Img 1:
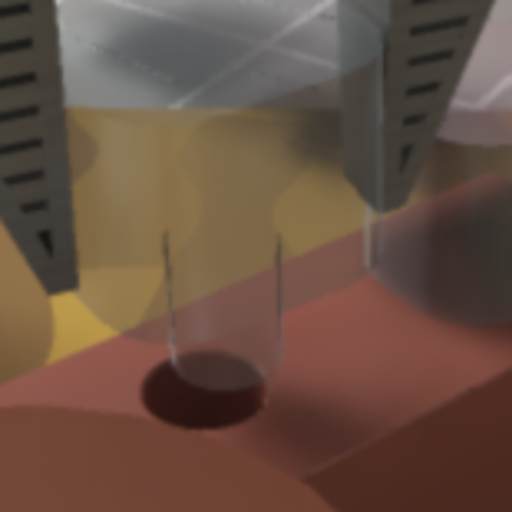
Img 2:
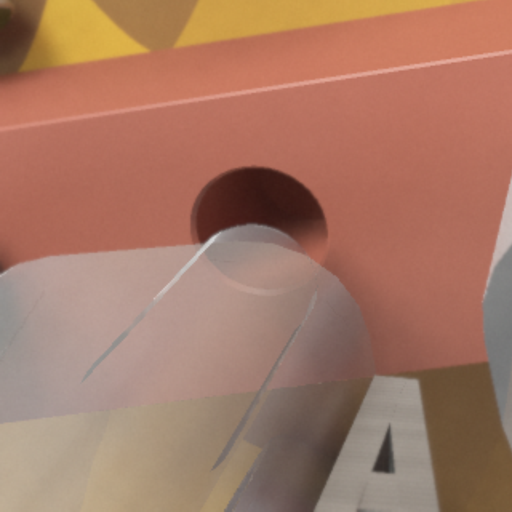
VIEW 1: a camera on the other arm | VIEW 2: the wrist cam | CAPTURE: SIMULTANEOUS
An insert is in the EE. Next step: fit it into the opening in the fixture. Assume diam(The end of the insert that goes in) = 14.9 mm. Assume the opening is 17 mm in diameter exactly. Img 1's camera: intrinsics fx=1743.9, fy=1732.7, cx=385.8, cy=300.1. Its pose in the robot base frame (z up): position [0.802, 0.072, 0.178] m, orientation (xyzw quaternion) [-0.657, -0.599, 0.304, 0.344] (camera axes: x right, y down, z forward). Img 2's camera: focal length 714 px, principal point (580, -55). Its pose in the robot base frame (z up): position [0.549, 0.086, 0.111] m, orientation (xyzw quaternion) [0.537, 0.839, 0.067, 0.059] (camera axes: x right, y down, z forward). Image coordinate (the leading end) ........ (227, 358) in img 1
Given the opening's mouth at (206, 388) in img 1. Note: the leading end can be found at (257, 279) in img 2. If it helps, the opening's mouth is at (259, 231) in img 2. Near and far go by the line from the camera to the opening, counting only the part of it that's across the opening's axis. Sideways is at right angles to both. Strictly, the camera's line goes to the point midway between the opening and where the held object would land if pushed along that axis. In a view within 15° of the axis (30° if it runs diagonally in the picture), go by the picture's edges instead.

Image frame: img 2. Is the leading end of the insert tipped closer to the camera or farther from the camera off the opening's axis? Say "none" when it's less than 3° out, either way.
none

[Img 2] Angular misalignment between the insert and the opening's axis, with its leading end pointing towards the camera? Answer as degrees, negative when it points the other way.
0

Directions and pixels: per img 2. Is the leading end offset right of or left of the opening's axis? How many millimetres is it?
3.4 mm right

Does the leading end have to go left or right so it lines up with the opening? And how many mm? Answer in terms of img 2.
3.4 mm left

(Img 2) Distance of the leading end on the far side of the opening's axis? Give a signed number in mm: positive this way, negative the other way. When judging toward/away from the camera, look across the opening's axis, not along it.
+0.4

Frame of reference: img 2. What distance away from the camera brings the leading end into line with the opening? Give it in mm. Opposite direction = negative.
-0.4

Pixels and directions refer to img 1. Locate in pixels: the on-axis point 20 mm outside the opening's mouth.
(198, 268)

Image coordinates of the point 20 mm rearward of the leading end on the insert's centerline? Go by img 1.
(221, 234)

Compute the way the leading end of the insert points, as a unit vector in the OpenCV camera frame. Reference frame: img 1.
[-0.01, 0.82, 0.58]

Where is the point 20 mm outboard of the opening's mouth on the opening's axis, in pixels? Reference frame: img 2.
(165, 346)

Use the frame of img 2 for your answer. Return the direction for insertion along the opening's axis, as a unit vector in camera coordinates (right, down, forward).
[0.03, -0.18, 0.98]

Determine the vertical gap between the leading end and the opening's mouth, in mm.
6.0

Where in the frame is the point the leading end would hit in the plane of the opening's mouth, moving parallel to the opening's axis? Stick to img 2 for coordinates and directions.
(279, 249)

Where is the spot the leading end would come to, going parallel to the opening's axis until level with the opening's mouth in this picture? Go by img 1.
(229, 393)

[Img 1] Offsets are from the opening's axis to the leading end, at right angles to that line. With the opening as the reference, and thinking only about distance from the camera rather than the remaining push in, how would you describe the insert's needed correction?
Further from the camera

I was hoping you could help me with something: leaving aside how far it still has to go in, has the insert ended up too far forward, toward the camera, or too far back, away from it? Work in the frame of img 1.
forward
